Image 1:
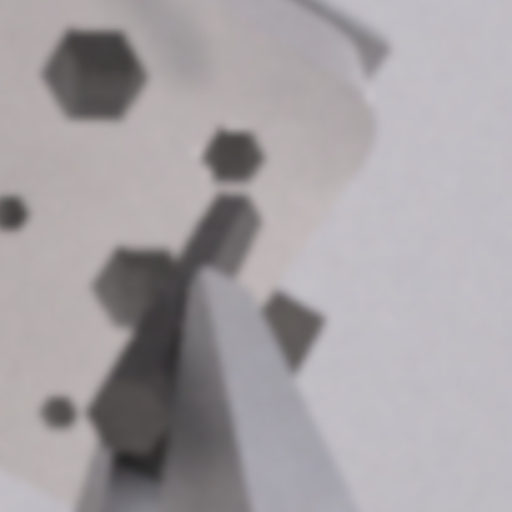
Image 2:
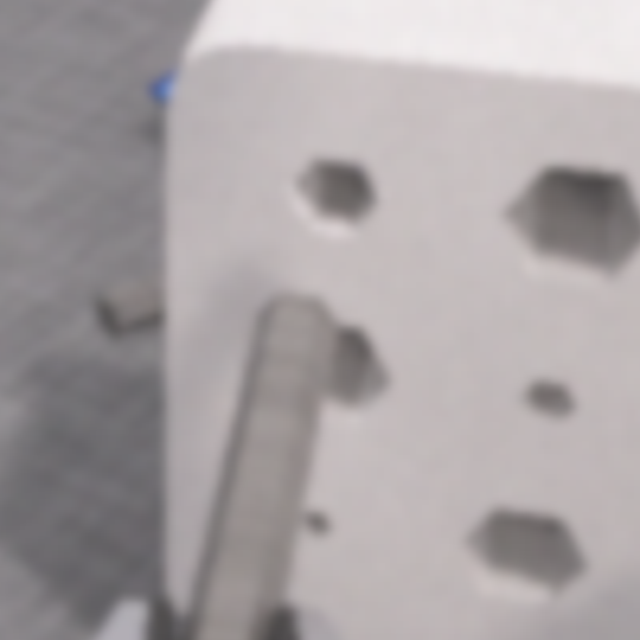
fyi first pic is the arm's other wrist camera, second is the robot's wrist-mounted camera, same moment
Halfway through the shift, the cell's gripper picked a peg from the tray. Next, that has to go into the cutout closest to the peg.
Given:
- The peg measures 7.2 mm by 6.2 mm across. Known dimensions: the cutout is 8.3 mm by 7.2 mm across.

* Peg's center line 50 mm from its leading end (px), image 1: (134, 402)
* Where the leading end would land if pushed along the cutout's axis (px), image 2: (334, 197)
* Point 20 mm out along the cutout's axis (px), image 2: (301, 314)
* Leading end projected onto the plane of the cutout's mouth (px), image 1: (231, 156)
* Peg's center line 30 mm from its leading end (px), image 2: (238, 597)
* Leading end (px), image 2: (298, 318)
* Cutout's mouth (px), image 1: (231, 156)
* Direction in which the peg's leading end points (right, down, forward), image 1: [0.21, -0.25, 0.94]
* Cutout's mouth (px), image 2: (335, 197)
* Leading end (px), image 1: (232, 218)

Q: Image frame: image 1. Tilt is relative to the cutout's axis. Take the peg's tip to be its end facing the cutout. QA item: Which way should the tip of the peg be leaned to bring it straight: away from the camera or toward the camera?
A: The tip should be leaned 4.8° toward the camera.

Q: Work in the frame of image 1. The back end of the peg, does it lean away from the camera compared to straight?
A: No

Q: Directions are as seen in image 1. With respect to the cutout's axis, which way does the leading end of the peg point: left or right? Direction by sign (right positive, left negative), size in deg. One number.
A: 9.6

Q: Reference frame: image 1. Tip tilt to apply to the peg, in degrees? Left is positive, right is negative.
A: +9.6°
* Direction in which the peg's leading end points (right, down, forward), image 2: [0.19, -0.73, 0.66]

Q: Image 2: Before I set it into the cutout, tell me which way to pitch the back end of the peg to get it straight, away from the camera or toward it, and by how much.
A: Toward the camera by 10.2°

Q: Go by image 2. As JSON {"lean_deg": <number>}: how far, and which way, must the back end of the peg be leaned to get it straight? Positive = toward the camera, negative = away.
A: {"lean_deg": 10.2}
